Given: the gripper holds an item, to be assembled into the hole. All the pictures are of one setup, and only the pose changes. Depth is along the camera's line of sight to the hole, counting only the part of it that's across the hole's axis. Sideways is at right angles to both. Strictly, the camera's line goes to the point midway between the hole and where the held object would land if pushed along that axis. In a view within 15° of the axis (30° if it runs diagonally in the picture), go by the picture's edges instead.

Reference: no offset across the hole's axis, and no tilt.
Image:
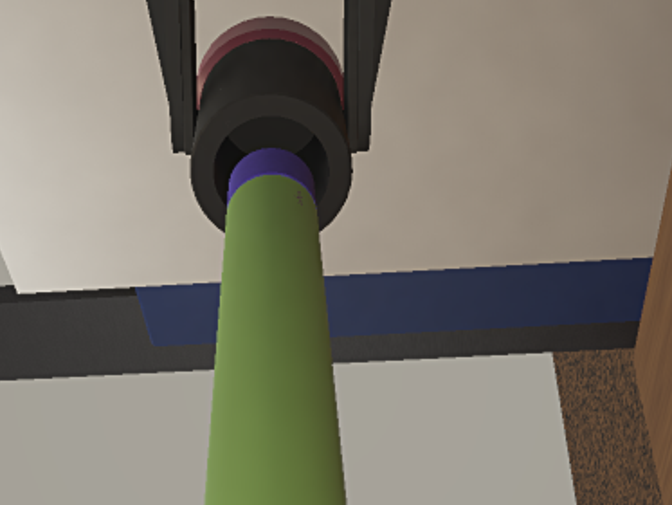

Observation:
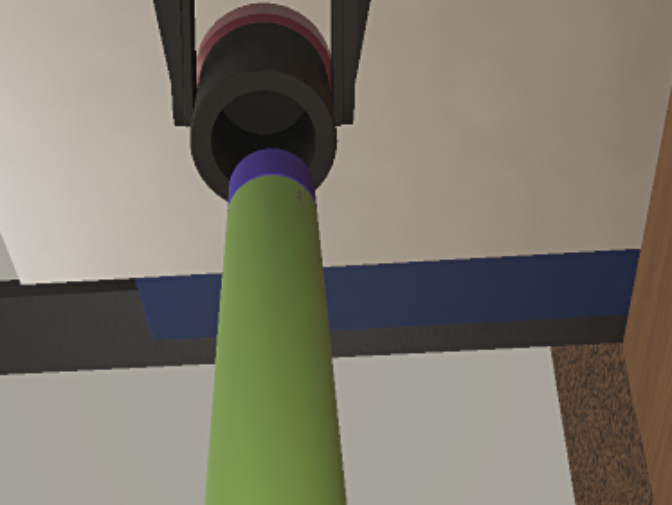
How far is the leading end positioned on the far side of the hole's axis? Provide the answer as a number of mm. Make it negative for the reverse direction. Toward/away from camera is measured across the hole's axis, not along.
-2.0
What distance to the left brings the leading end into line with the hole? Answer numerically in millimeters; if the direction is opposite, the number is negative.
1.4
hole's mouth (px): (263, 142)
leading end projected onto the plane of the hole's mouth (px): (271, 131)
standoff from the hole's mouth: 29.5 mm

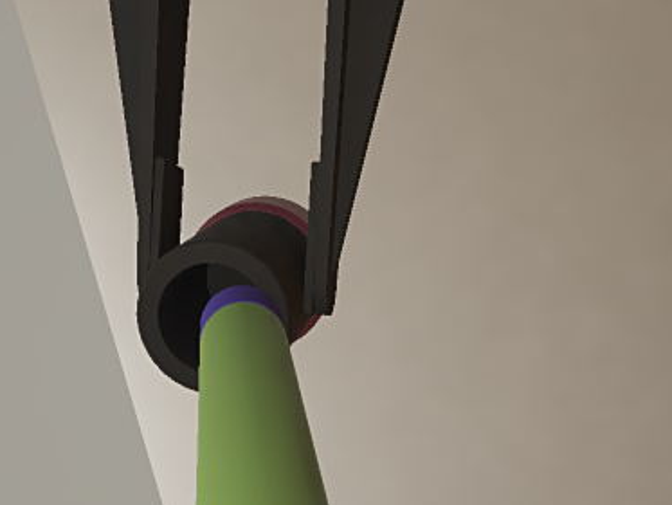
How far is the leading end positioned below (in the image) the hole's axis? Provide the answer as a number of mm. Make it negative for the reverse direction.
0.3
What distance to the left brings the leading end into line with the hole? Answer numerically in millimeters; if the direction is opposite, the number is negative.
5.5
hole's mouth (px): (212, 319)
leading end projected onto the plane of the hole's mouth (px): (243, 322)
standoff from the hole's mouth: 1.6 mm

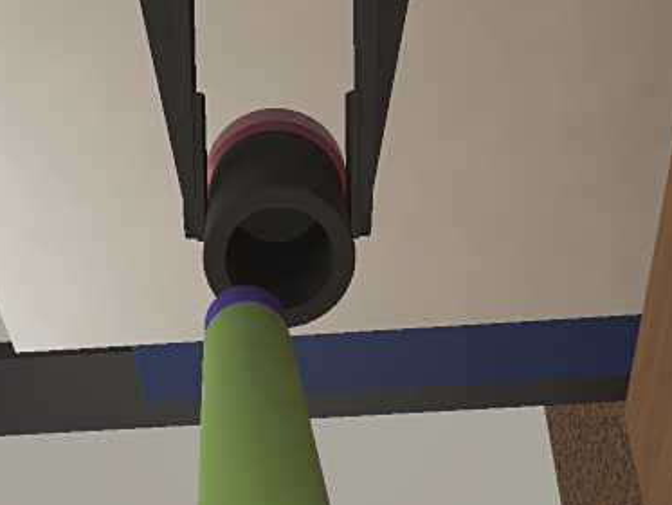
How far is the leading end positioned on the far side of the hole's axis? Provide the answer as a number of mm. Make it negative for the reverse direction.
6.4
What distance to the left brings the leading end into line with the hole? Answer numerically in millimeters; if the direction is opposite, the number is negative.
-6.1
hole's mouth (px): (279, 259)
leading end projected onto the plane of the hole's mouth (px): (246, 292)
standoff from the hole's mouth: 13.8 mm

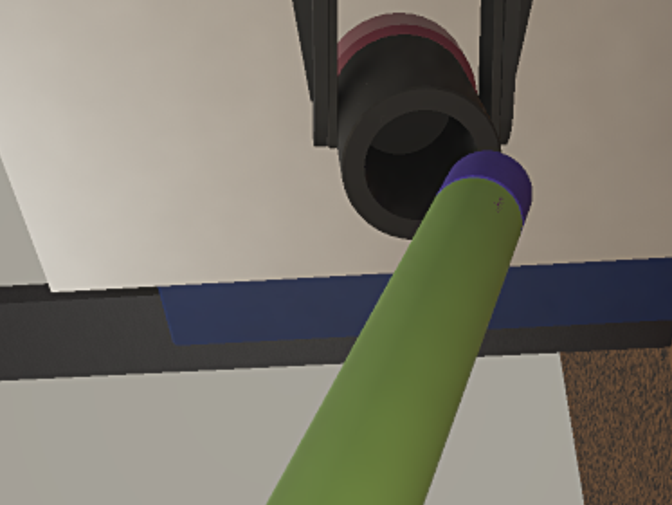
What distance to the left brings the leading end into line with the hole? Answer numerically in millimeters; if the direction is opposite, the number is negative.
8.7
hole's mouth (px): (421, 166)
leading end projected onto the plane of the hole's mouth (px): (474, 159)
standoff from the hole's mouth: 15.0 mm
